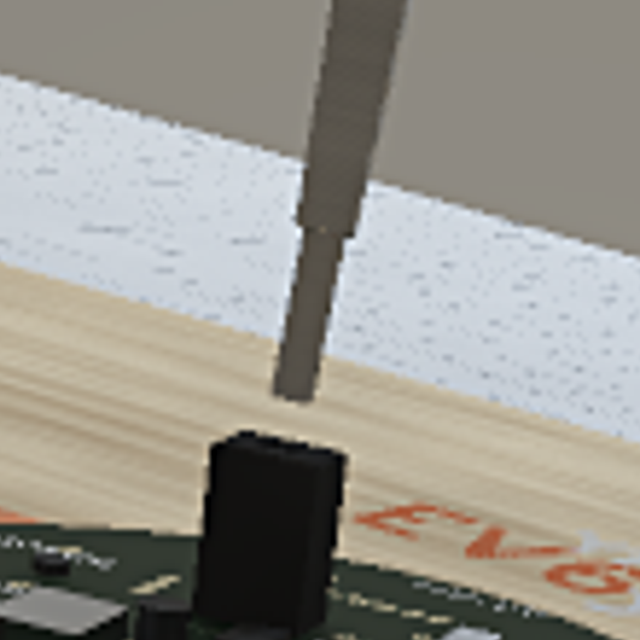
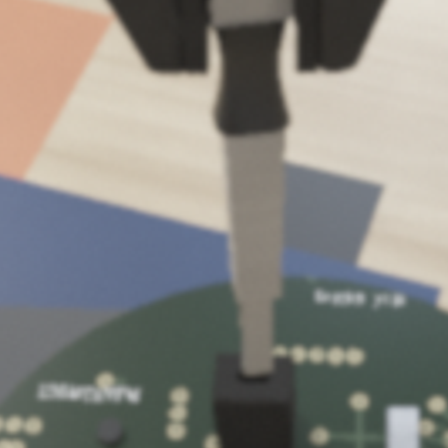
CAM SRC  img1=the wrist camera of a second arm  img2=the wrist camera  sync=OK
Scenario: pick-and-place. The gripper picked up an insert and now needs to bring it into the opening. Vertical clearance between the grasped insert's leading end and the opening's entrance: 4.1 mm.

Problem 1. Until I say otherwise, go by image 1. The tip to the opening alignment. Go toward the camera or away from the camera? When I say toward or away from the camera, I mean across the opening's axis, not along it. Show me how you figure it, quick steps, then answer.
Image 1: tip at (290, 401), opening at (280, 446)
Image 2: tip at (258, 370), opening at (253, 376)
Let g be the gap along the axis, d the offset away from image 1's camera, and s the offset to the right in image 1
s ≈ 0.3 mm
In image 1 it looks 3.6 mm out along the axis: 0.97 g + 0.22 d = 3.6
In image 2 it looks 0.7 mm out along the axis: 0.48 g + 0.86 d + 0.18 s = 0.7
Solving: g = 4.1 mm, d = -1.5 mm
=> away
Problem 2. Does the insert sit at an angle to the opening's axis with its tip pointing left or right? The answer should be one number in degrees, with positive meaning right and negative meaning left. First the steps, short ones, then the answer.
Tip at (290, 401)
30 mm back along its center line: (367, 24)
If it were straight, that would be at (339, 17)
The difference has a component of 28.9 px right
At about 12.91 px/mm, that's 28.9 / 12.91 = 2.2 mm
Its top leans asin(2.2 / 30) = 4° that way, so its tip points left
=> -4
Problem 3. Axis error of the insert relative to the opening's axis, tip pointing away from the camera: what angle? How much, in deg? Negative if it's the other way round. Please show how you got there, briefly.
If it were straight, the insert would be seen about 78° from end-on
It's seen about 89° from end-on
Its top leans 89 - 78 = 11° away from the camera, so its tip points toward the camera
=> -11
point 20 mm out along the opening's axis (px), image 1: (311, 199)
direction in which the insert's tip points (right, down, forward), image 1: [-0.21, 0.96, 0.16]
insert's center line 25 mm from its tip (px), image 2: (254, 212)
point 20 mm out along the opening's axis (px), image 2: (245, 286)
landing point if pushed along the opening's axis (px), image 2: (259, 387)
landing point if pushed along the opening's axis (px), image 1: (284, 451)
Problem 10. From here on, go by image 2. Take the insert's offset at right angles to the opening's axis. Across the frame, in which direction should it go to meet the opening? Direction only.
left
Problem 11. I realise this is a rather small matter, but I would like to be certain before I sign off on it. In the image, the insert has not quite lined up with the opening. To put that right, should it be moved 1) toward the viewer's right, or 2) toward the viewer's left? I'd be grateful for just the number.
2
